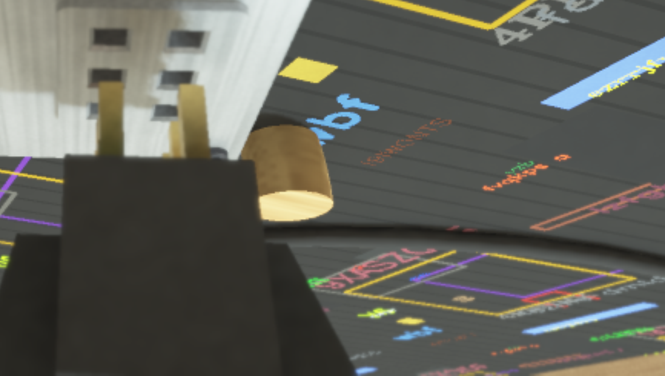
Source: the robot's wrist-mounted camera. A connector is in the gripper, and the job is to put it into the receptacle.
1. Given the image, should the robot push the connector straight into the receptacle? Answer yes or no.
Yes. It's lined up and straight, so push it straight in.
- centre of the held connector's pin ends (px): [143, 125]
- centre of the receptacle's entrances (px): [142, 79]
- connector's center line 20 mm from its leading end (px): [147, 247]
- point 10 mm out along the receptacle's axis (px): [143, 132]
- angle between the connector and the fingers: 21 degrees
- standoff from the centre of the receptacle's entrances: 8.7 mm
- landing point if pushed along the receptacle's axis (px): [142, 79]
